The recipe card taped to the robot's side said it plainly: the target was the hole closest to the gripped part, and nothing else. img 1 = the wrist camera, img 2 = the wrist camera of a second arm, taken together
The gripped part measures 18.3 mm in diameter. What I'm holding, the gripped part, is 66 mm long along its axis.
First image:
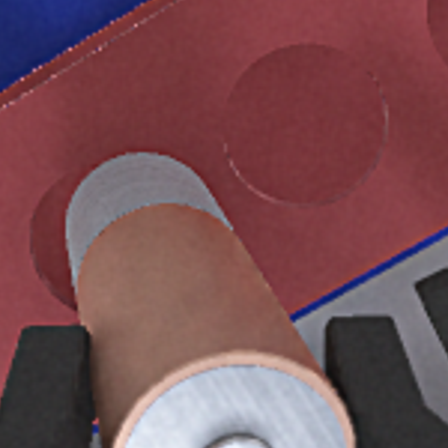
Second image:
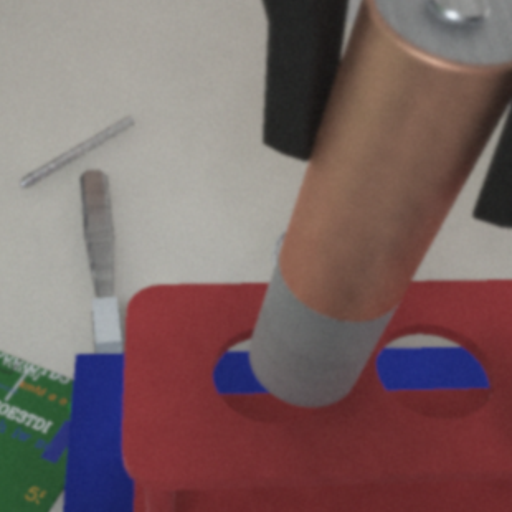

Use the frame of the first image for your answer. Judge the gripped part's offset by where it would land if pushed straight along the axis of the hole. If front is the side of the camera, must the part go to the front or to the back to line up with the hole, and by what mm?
To the back, 3.6 mm.

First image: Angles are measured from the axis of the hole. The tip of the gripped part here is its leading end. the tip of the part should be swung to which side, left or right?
right

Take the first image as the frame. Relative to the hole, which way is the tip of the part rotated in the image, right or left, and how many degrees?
Left, 8 degrees

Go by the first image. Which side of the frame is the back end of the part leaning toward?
Right

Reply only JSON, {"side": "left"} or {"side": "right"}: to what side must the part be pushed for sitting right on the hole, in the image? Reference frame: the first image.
{"side": "left"}
